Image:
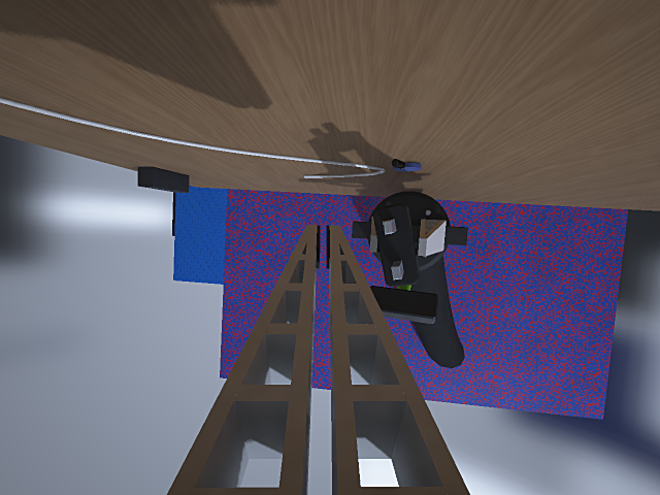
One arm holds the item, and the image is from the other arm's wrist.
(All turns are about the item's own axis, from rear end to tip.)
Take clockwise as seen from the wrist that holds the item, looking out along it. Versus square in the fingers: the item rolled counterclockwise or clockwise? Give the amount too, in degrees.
14 degrees clockwise
